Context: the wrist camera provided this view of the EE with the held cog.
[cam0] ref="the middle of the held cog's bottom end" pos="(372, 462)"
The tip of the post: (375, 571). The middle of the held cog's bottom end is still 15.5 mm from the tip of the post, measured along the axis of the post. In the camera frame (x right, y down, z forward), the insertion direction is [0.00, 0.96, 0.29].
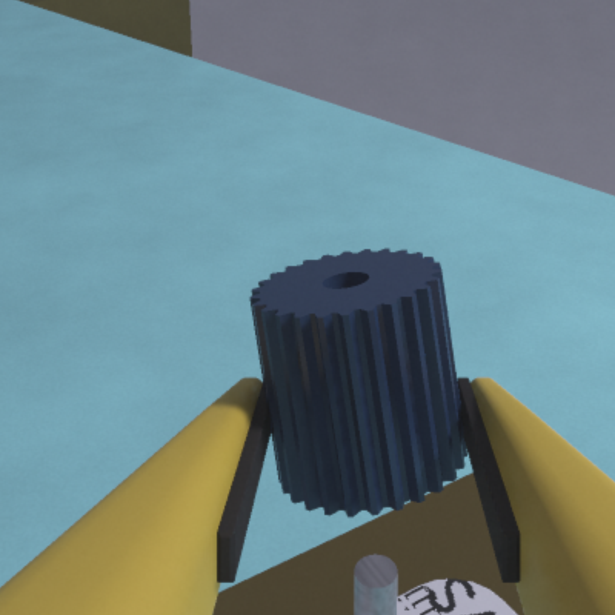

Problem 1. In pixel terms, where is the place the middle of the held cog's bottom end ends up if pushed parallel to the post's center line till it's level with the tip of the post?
(372, 568)
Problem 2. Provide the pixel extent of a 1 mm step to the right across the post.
8.2
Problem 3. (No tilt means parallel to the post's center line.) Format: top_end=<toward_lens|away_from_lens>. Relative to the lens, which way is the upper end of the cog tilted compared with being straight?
top_end=away_from_lens
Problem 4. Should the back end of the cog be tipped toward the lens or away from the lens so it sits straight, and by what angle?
Toward the lens, 11°
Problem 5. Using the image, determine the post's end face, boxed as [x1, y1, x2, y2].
[354, 554, 397, 588]
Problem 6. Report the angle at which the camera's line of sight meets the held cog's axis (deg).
62
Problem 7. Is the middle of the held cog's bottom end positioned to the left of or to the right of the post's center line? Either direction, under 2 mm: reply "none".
none
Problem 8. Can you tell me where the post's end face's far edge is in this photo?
(375, 554)
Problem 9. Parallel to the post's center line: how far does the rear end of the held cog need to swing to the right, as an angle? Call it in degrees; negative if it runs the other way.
8
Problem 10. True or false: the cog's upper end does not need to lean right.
false
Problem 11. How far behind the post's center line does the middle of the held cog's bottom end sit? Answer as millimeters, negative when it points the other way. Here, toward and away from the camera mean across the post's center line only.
0.4
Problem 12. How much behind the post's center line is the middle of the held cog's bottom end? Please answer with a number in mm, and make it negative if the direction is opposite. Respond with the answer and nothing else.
0.4
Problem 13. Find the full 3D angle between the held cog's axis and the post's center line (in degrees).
14
